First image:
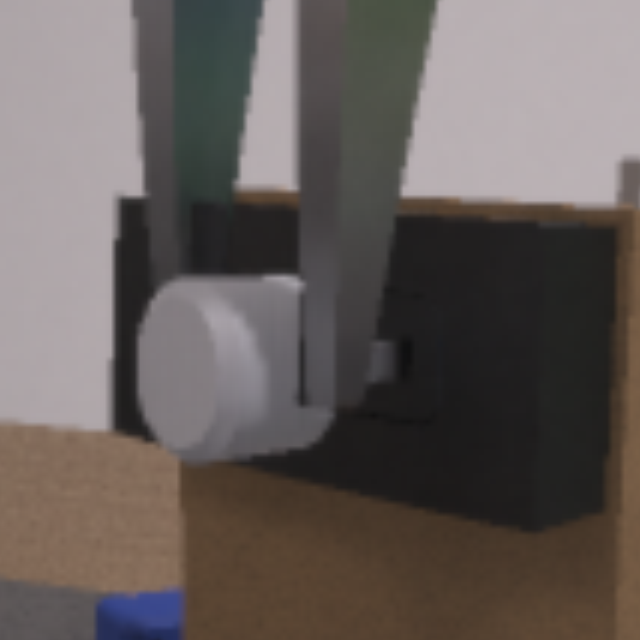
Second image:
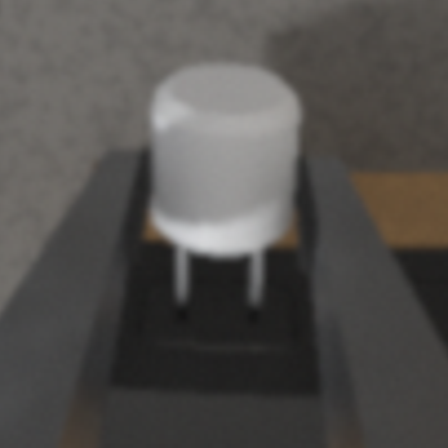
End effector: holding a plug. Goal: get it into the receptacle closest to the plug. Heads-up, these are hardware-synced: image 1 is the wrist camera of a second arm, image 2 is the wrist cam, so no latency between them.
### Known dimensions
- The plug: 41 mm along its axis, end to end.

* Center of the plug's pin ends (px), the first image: (364,355)
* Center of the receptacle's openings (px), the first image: (378,354)
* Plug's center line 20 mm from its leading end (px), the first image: (279,363)
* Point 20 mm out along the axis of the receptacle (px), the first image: (295,362)
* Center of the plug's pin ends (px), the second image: (218,297)
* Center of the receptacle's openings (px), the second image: (218,312)
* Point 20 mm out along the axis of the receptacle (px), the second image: (221,219)
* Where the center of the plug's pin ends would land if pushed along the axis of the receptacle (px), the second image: (218,312)
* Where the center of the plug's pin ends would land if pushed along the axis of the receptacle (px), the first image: (377,354)
